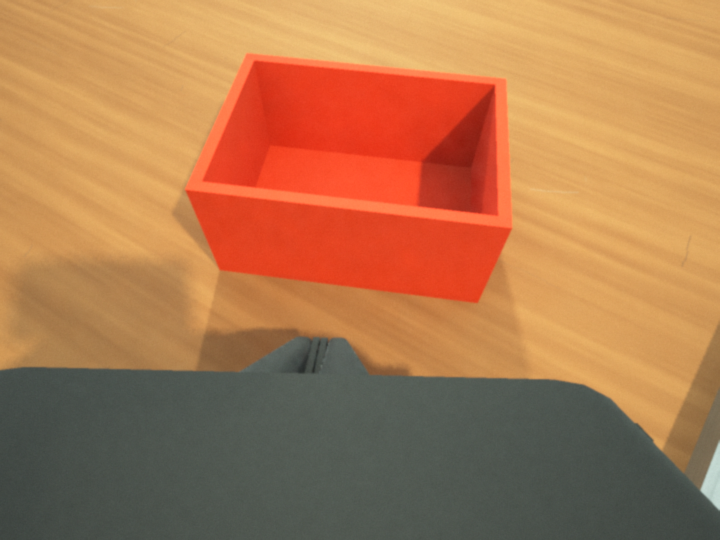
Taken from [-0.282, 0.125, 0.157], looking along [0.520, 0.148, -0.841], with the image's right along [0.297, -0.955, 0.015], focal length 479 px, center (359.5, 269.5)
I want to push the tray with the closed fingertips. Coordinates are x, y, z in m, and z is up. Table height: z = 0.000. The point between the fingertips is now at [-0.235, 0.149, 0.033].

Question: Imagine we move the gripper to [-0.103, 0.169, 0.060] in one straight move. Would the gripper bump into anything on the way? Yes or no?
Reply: Yes

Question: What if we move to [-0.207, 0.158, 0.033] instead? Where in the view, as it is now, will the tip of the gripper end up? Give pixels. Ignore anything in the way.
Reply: [323, 267]
